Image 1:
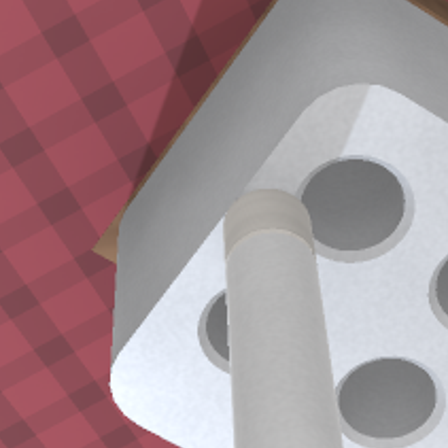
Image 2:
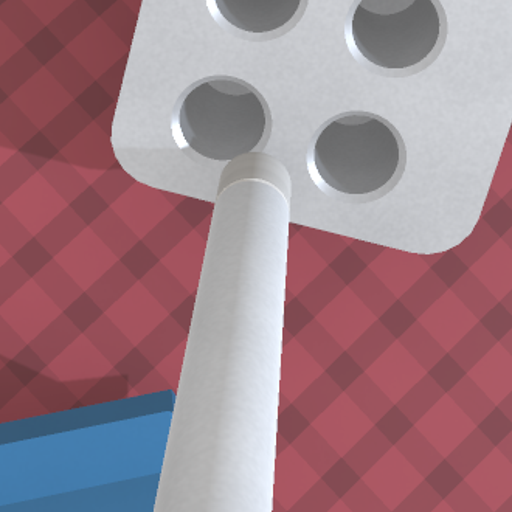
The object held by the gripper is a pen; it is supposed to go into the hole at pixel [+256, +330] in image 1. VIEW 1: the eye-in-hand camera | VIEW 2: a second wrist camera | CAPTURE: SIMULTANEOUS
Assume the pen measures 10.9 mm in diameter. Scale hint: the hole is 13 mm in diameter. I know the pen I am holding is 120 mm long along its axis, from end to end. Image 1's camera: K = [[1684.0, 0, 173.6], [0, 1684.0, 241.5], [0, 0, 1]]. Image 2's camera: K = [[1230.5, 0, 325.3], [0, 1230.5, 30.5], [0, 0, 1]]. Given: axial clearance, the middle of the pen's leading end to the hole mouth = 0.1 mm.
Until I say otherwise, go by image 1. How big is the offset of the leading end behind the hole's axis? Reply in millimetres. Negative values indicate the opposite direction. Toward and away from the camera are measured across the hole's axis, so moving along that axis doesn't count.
-16
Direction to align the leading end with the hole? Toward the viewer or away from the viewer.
away
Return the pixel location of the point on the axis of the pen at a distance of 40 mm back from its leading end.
[284, 412]
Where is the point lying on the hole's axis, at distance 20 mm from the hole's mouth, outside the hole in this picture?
[263, 422]
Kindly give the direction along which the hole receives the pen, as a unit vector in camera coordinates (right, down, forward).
[0.00, -0.50, 0.87]
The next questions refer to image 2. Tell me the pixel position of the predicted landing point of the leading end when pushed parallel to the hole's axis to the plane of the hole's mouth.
[255, 182]
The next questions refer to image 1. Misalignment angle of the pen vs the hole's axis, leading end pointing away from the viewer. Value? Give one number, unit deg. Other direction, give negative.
0
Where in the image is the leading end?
[266, 223]
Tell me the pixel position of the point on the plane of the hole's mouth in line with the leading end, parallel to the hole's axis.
[266, 222]
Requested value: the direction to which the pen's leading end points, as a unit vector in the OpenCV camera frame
[0.00, -0.50, 0.87]
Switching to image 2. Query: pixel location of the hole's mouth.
[356, 157]
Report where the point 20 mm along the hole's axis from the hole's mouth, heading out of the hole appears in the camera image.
[360, 213]
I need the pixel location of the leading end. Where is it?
[255, 182]
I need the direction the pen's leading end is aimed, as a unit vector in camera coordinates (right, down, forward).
[0.00, -0.28, 0.96]
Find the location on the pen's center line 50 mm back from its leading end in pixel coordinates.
[232, 359]
